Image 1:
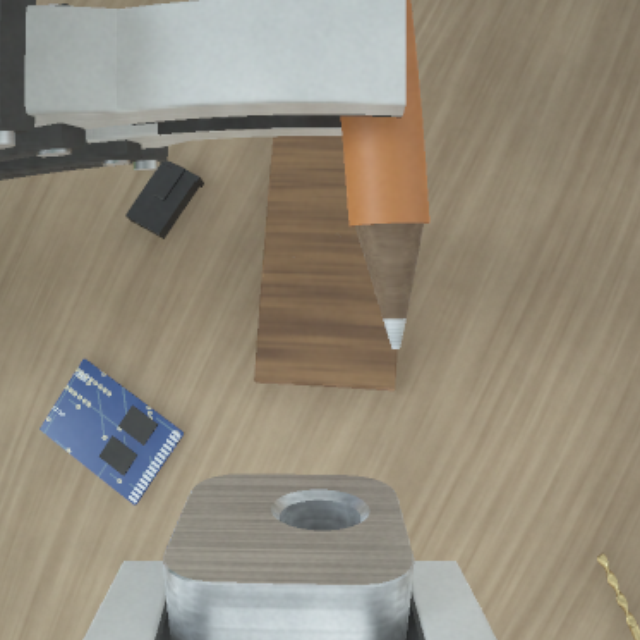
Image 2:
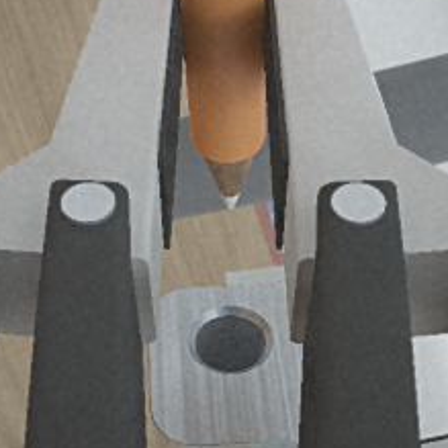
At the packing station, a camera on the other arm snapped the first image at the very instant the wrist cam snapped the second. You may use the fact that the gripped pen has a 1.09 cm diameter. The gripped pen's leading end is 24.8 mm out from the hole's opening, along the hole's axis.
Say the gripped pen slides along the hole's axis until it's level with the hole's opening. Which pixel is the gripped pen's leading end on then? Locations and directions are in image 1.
(386, 511)
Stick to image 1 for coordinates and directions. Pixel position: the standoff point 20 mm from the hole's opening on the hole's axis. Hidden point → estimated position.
(322, 379)
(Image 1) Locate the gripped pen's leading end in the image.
(396, 348)
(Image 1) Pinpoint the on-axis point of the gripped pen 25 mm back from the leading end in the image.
(385, 169)
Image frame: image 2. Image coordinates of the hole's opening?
(230, 339)
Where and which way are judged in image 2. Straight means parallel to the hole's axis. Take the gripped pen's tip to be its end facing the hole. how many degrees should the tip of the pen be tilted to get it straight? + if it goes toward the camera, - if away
+5°
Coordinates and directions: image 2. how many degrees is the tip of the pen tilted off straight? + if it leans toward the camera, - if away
-5°
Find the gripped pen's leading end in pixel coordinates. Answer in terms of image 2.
(230, 206)
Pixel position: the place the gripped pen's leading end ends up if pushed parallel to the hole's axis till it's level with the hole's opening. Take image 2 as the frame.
(229, 294)
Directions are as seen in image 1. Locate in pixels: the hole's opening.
(320, 508)
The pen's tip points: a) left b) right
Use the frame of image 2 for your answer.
b
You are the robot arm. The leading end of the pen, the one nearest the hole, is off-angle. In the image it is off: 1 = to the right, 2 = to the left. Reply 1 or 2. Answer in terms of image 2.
1
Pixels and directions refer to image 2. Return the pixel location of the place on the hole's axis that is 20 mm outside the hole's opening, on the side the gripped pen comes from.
(231, 272)
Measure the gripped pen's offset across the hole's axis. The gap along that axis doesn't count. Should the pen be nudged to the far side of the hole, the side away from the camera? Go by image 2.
No
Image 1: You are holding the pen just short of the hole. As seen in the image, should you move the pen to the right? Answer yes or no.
No
